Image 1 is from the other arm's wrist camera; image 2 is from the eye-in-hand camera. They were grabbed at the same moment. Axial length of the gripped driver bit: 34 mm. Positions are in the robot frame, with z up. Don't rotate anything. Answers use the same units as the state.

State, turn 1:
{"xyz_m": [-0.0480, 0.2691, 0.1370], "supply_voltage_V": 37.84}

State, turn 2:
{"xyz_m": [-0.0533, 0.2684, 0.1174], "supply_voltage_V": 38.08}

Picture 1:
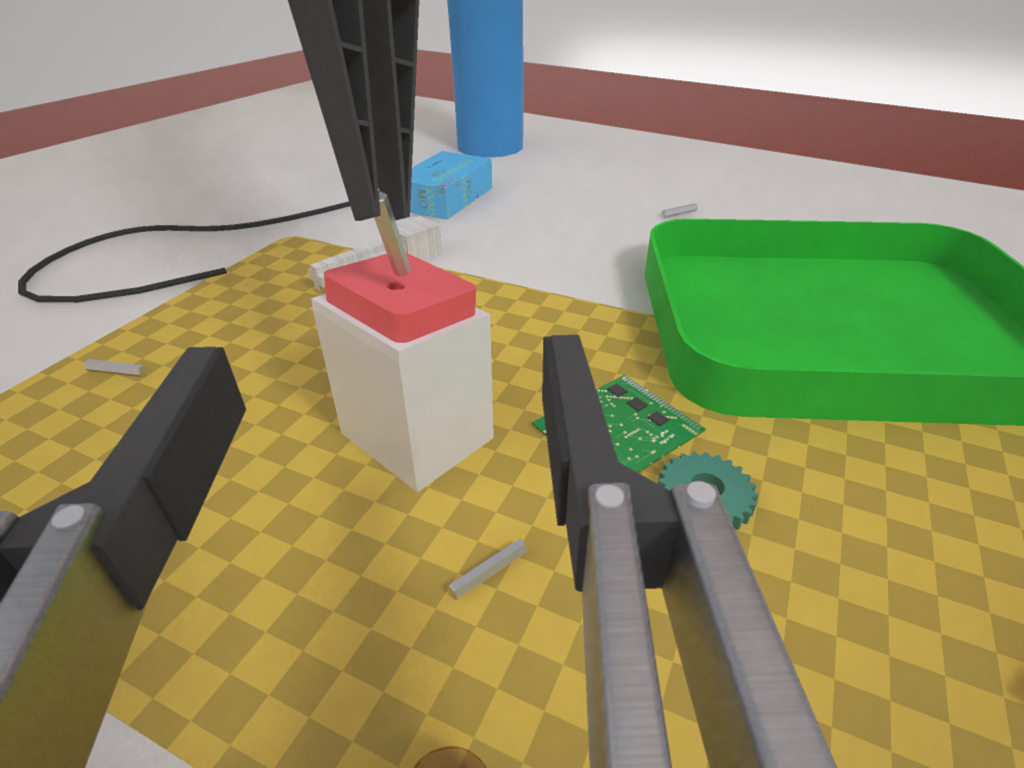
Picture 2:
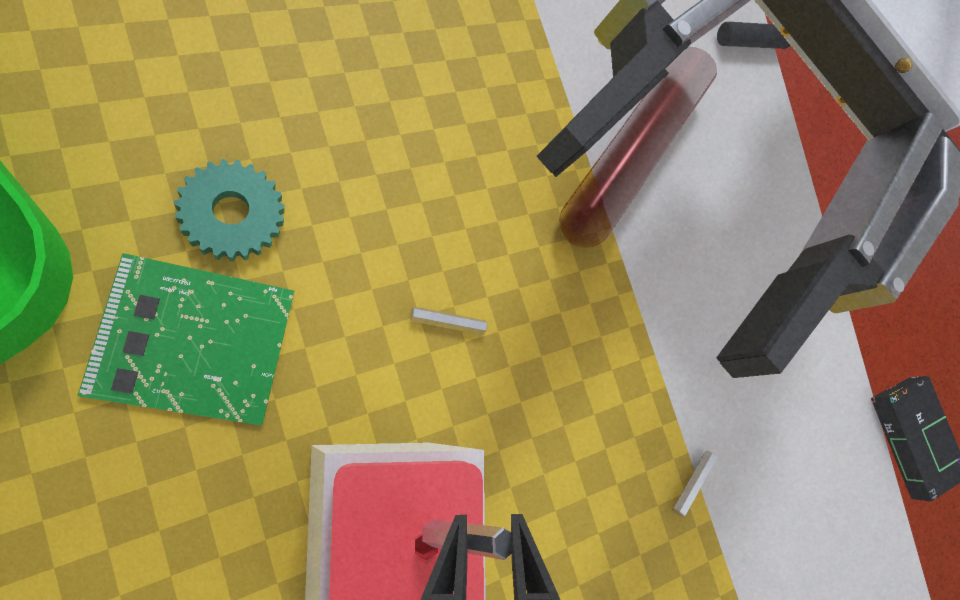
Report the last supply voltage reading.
38.08 V
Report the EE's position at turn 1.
[-0.0480, 0.2691, 0.1370]
